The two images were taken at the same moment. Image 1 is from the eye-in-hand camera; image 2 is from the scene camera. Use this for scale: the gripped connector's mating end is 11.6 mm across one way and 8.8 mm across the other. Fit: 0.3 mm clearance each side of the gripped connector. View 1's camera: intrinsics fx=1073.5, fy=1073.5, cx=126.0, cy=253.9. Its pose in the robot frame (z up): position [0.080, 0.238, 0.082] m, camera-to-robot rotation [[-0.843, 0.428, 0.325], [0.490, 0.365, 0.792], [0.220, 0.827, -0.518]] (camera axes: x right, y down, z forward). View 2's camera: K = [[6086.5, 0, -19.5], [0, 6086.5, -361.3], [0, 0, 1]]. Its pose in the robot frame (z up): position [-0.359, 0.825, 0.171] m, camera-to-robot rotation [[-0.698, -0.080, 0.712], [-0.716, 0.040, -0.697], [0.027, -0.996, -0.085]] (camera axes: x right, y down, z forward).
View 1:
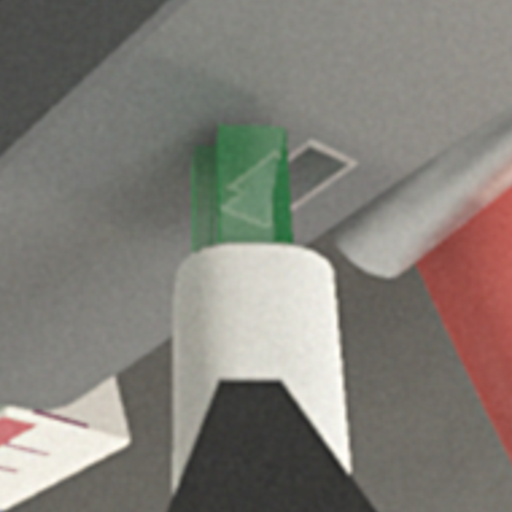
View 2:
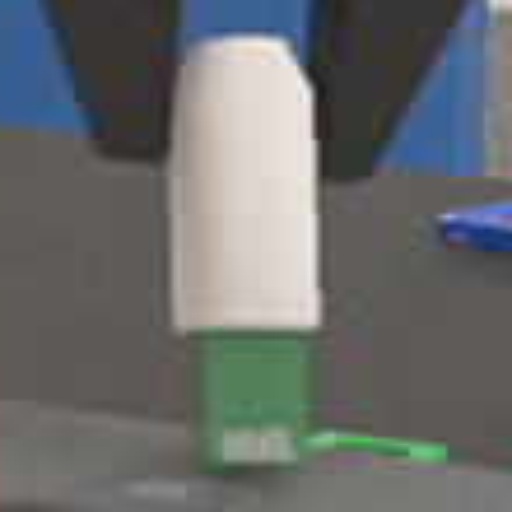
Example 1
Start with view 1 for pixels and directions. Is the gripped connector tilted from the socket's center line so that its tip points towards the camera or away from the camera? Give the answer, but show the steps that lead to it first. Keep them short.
If it were straight, the gripped connector would be seen about 56° from end-on
It's seen about 52° from end-on
Its back end leans 56 - 52 = 4° towards the camera, so its tip points away from the camera
Final answer: away

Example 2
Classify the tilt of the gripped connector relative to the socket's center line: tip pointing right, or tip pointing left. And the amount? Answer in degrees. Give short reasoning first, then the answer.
Tip at (246, 159)
20 mm back along its center line: (253, 330)
If it were straight, that would be at (305, 327)
The difference has a component of 50.2 px left
At about 10.79 px/mm, that's 50.2 / 10.79 = 4.7 mm
Its back end leans asin(4.7 / 20) = 14° that way, so its tip points right
Final answer: 14 degrees right

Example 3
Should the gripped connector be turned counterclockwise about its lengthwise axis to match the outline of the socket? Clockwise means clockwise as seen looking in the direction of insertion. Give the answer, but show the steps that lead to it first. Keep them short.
Across its tip, its midline runs from (203, 158) to (288, 161)
Matched to the socket, that would run from (217, 140) to (273, 178)
So it's rolled about 43° counterclockwise
Final answer: no

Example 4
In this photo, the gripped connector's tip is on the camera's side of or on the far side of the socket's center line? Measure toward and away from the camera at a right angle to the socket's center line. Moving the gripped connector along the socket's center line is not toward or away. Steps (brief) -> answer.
View 1: tip at (246, 159), socket at (287, 185)
View 2: tip at (250, 466), socket at (193, 493)
Let g be the gap along the axis, d the offset away from view 1's camera, and s the offset to the right in view 1
s ≈ -3.2 mm
In view 1 it looks -4.0 mm out along the axis: 0.85 g + 0.53 d + 0.01 s = -4.0
In view 2 it looks 6.3 mm across the axis (right is positive): -0.83 d + 0.56 s = 6.3
Solving: g = 1.4 mm, d = -9.7 mm
Final answer: camera's side
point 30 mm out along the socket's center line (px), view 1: (380, 432)
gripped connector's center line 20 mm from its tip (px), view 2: (245, 288)
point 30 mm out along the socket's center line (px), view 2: (201, 227)
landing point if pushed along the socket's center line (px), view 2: (249, 479)
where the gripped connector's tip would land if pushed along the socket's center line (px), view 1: (242, 148)

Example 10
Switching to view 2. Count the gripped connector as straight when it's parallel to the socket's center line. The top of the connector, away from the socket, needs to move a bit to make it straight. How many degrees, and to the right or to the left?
3° to the right

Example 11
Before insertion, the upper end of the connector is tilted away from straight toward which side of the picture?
Left

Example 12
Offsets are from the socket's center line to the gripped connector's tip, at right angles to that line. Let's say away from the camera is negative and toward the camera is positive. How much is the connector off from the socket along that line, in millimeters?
-8.2 mm

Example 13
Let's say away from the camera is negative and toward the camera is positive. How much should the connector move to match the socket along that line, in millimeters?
+8.2 mm
